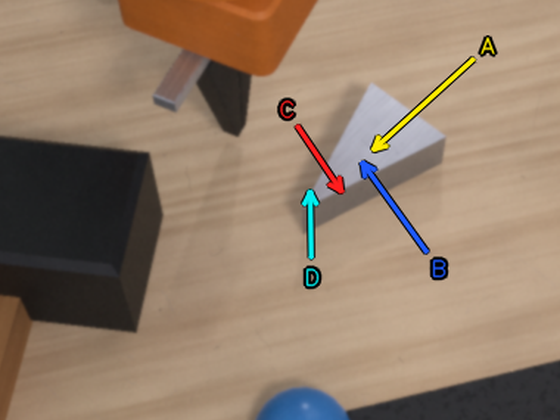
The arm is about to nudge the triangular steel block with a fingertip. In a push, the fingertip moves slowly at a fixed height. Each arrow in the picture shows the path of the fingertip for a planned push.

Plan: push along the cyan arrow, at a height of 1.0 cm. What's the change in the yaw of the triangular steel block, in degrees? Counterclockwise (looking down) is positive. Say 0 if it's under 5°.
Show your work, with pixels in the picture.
The push goes from (311, 257) to (310, 192).
In the picture, it goes mostly up.
The center of mass is at (373, 154).
The push's line passes left of the center of mass.
Pushing up, left of the center of mass, turns it clockwise.
Answer: -24
